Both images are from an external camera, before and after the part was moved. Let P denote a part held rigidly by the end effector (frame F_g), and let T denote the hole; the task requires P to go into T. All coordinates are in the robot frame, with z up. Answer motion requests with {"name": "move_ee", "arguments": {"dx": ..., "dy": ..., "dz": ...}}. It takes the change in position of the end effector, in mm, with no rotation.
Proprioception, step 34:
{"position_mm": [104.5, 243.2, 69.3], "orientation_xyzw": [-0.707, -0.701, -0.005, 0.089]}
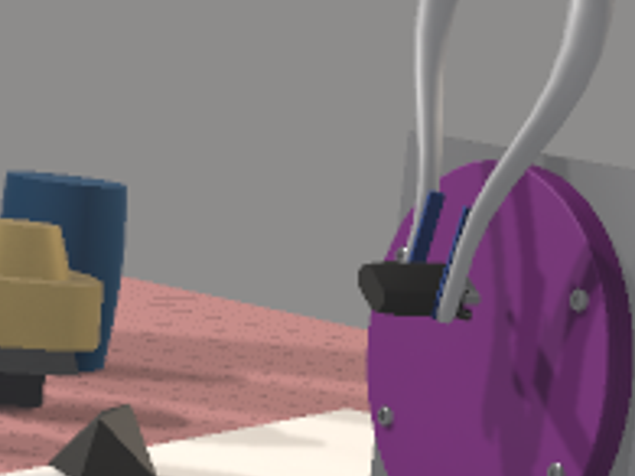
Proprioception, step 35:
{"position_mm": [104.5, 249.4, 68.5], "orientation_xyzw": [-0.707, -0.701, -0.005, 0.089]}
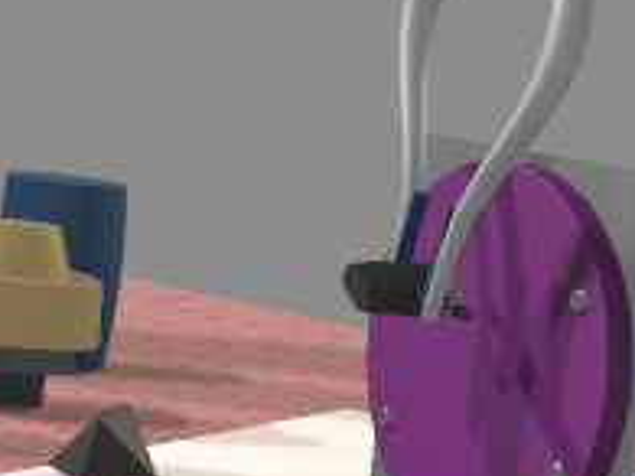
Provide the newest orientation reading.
[-0.707, -0.701, -0.005, 0.089]
